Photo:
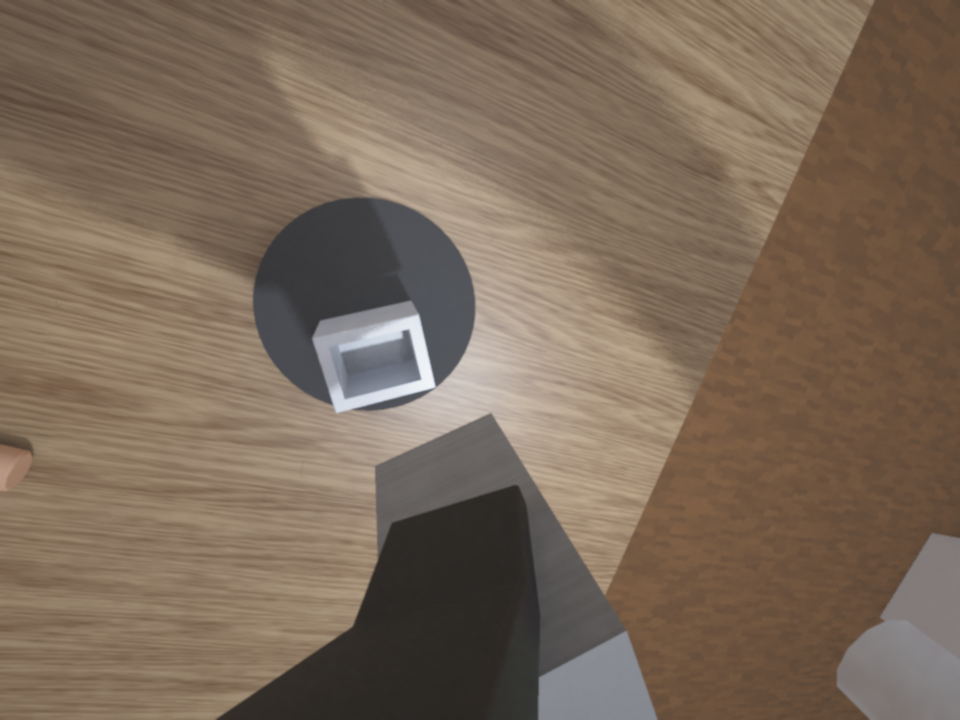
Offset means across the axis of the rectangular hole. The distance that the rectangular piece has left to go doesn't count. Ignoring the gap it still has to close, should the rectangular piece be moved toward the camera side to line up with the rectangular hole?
Yes

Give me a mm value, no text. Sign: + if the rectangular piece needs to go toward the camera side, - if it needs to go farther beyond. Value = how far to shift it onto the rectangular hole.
6.1

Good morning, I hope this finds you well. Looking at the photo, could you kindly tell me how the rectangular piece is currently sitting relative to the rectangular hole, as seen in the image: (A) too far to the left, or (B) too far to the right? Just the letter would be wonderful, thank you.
B

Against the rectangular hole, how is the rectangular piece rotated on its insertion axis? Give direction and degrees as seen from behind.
Anticlockwise 11°
